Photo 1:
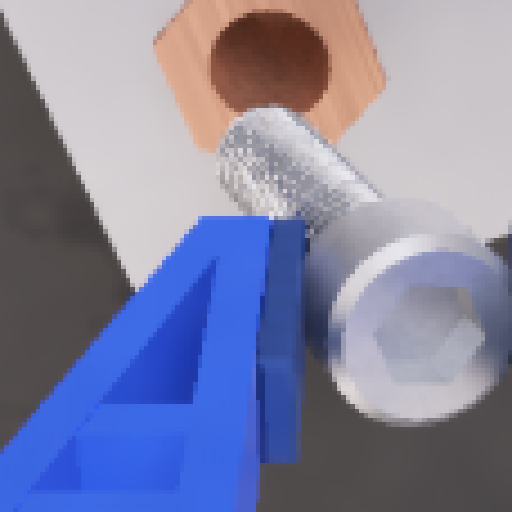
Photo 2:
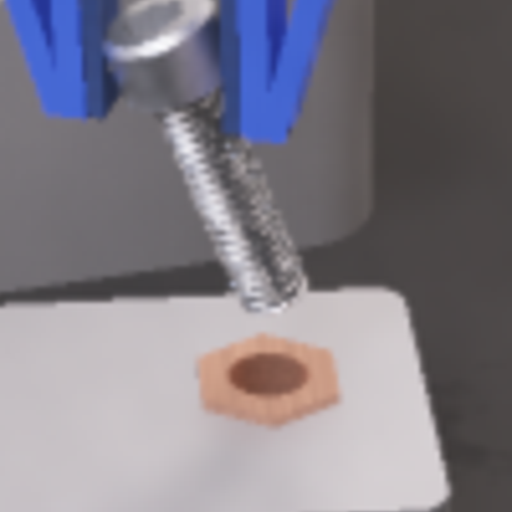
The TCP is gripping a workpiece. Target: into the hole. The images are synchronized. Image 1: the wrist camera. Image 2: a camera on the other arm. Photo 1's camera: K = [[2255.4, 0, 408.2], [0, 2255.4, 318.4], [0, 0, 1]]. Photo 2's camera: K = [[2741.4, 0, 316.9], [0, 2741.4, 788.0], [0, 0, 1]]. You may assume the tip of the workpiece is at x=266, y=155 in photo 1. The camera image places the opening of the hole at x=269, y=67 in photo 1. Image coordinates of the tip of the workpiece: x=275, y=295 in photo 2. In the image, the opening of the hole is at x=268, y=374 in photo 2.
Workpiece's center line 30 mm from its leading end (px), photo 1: x=399, y=301
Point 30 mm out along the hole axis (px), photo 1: x=244, y=253
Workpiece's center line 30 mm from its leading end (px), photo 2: x=174, y=65
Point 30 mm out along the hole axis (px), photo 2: x=266, y=131
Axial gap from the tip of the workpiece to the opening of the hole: 8.2 mm
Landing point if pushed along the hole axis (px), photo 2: x=275, y=358
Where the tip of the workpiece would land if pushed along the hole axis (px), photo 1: x=272, y=109
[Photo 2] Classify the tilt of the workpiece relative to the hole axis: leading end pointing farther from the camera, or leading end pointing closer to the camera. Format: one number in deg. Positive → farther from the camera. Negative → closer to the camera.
+2
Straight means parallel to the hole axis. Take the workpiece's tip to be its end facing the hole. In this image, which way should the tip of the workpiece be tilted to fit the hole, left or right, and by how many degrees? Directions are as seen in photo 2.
Left, 20 degrees
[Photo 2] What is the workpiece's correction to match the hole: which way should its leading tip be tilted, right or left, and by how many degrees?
Left, 20 degrees
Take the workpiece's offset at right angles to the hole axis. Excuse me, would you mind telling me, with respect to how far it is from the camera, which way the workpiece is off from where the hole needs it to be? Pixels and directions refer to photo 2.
Too far from the camera
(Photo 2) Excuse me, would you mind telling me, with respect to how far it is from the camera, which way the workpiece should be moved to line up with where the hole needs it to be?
Nearer the camera
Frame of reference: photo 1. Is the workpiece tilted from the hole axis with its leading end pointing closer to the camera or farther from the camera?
Farther
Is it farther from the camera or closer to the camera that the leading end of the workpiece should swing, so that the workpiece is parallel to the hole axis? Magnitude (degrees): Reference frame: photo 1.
Closer, 10°
